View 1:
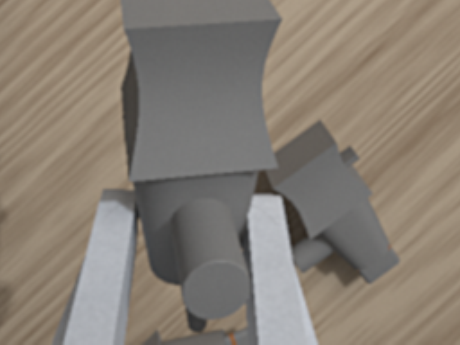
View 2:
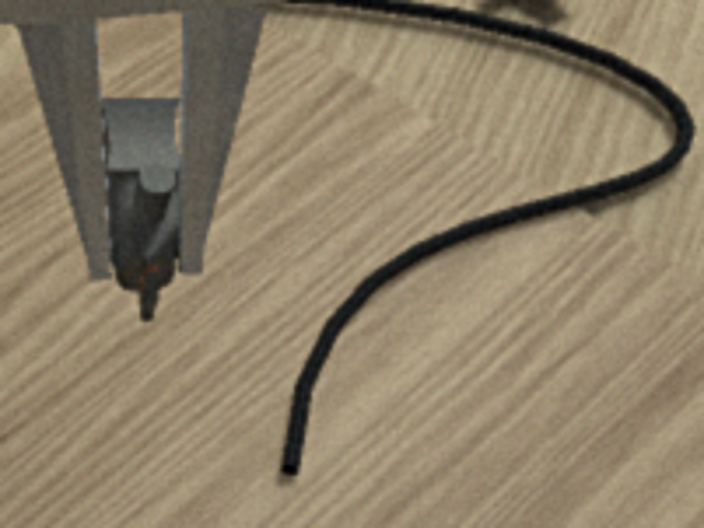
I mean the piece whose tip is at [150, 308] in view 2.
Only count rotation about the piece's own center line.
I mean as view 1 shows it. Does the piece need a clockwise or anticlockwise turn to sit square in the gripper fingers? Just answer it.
Clockwise

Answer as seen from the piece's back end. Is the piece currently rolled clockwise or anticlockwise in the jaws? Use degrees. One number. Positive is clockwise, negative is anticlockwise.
-9

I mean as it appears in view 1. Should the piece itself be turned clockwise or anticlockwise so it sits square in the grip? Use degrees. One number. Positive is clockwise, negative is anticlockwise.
+9
